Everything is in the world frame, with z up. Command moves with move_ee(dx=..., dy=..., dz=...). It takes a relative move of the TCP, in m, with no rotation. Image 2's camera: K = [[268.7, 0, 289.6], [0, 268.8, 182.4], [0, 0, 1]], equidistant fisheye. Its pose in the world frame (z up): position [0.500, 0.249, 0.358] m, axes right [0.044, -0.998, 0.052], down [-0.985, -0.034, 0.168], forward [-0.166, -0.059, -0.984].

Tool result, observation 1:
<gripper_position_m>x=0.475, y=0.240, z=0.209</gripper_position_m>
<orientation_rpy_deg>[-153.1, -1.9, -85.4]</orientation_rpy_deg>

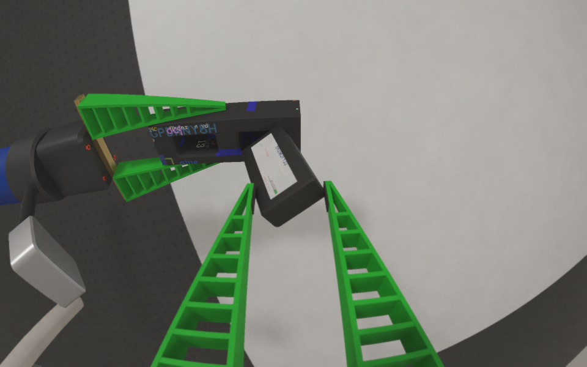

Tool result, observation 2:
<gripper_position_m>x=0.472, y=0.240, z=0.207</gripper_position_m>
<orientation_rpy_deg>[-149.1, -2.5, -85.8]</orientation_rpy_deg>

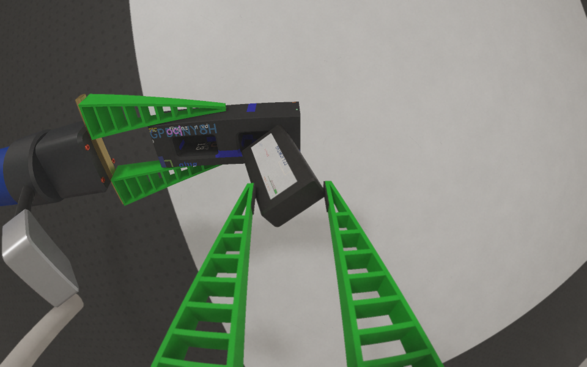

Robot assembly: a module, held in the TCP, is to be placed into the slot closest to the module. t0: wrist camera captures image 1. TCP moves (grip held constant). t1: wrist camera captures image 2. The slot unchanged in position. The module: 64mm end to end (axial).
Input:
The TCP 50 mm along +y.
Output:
move_ee(dx=0.000, dy=0.050, dz=0.000)
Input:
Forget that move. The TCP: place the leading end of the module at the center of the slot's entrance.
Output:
move_ee(dx=0.001, dy=0.003, dz=-0.006)
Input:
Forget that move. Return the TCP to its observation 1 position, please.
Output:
move_ee(dx=0.003, dy=0.000, dz=0.002)
